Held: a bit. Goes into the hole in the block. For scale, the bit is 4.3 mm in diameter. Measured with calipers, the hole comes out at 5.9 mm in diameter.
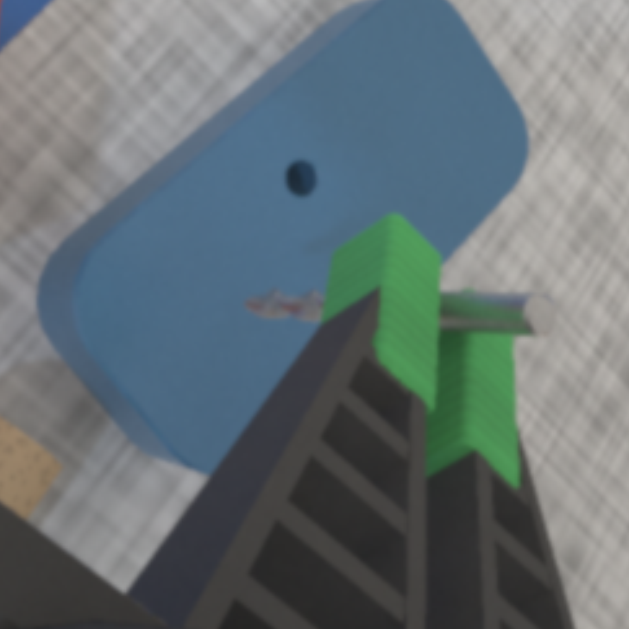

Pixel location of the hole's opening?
(302, 178)

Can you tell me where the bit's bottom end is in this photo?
(257, 302)

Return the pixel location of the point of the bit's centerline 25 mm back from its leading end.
(352, 306)

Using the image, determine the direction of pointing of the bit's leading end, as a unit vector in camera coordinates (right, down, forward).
[-0.57, 0.13, 0.81]

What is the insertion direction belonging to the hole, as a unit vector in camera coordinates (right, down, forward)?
[-0.57, 0.13, 0.81]

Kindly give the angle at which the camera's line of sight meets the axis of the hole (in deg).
29

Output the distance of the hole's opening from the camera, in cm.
19.6 cm

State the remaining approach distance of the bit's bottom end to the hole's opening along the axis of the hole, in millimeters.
19.9 mm

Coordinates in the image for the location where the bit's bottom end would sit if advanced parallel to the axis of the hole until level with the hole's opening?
(197, 299)

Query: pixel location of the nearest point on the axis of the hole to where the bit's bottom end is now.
(367, 170)

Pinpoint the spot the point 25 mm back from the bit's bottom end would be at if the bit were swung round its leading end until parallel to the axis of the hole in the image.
(352, 306)

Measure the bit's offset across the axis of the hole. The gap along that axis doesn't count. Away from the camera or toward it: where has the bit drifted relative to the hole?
Toward it

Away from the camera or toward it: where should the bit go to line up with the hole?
Away from it

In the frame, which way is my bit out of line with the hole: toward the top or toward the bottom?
bottom
